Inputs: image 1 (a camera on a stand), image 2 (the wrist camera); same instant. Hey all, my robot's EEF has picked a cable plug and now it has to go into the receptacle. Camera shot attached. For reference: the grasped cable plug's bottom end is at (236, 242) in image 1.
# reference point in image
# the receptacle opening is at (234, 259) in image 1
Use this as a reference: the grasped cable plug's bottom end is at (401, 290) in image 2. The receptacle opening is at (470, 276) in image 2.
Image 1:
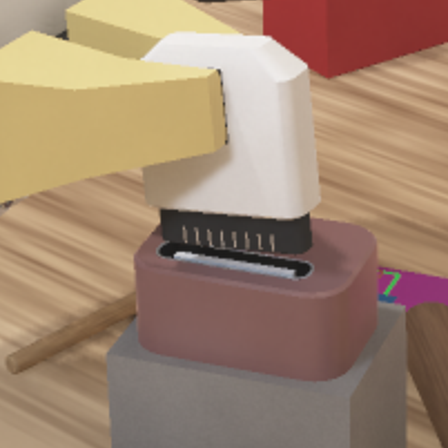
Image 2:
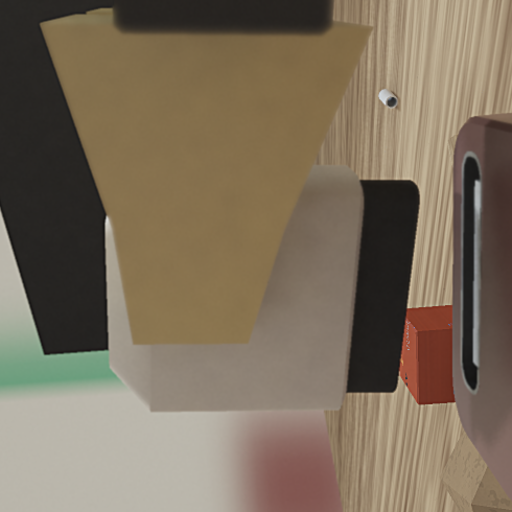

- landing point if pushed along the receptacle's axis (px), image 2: (456, 285)
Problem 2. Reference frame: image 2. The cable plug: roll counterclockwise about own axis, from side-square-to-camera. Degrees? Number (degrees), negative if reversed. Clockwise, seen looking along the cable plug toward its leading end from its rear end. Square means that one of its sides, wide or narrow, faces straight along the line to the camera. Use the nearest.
-21.6
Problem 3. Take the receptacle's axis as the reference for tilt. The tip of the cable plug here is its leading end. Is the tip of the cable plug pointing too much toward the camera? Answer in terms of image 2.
No
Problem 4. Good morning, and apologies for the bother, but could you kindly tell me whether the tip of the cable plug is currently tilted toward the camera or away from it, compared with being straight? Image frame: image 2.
Away
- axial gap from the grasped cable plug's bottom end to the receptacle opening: 8.1 mm
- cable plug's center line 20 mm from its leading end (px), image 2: (269, 290)
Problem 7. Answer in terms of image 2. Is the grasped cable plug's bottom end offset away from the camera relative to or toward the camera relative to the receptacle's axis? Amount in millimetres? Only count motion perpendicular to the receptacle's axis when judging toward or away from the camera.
7.4 mm away
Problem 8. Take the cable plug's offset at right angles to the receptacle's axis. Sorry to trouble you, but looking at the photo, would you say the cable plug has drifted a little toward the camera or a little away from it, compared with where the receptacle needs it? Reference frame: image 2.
away
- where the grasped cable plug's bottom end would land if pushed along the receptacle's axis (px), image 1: (237, 276)
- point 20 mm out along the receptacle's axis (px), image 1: (231, 174)
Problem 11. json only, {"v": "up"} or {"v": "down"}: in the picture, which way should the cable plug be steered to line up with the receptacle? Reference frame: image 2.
{"v": "up"}
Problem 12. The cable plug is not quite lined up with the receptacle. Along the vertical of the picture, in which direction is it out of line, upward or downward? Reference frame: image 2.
Downward
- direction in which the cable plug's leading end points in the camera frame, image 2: [1.00, 0.00, 0.04]
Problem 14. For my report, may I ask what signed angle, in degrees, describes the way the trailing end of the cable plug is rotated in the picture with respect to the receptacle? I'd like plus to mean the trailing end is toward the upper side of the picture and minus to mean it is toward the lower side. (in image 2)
+4.2°
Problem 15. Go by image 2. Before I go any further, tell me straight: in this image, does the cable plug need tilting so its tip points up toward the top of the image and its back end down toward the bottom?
Yes
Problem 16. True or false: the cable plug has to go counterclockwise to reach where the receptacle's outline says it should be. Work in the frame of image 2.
True.
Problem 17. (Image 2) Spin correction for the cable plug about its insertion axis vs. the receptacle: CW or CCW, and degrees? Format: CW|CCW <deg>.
CCW 4.7
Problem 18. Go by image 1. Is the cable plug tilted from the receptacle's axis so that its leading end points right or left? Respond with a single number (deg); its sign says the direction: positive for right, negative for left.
3.8
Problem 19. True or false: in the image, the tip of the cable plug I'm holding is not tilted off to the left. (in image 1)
True
